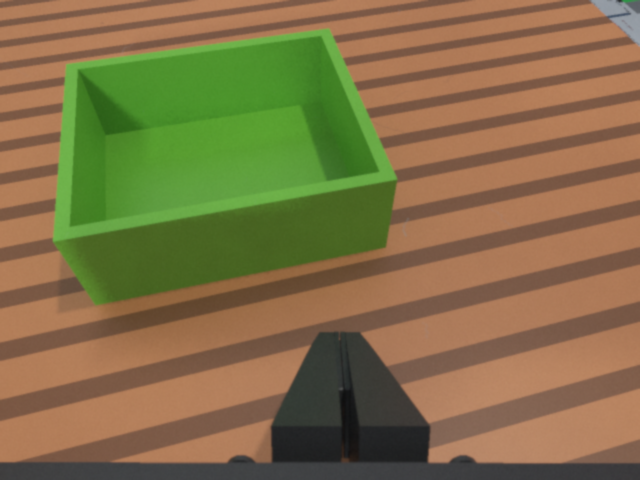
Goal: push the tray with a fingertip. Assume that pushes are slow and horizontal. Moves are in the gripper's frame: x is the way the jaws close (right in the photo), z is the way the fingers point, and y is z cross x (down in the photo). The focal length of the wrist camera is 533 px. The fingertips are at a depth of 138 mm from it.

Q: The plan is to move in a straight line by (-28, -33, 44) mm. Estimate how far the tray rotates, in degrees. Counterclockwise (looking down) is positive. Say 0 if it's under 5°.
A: 0
